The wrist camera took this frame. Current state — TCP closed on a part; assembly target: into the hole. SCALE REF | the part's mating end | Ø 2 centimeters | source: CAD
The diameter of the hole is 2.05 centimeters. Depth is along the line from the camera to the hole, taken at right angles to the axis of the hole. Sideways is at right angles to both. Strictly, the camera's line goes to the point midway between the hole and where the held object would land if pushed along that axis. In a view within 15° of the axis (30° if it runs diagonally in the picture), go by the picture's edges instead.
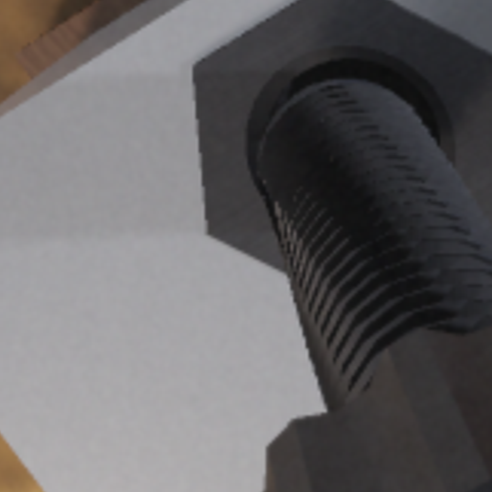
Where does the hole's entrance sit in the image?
[350, 147]

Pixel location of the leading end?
[342, 158]

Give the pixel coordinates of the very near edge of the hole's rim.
[391, 74]

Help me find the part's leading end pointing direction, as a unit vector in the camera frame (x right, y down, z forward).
[-0.28, -0.23, 0.93]

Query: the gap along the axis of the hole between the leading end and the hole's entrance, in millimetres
4.3

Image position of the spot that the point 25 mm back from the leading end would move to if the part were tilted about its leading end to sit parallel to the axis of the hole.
[301, 230]

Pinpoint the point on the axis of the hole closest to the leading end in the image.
[344, 158]

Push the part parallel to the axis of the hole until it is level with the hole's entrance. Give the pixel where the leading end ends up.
[348, 147]

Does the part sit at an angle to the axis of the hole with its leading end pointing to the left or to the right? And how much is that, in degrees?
14.5° left

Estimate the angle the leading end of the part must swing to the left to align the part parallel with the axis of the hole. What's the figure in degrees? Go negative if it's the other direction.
-14.5

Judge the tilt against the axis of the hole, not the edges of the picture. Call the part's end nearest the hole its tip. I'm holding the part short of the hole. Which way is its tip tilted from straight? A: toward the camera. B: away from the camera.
B

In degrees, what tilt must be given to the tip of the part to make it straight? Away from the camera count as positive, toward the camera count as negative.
-8.6°

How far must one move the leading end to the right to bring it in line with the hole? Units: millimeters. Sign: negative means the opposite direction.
0.2
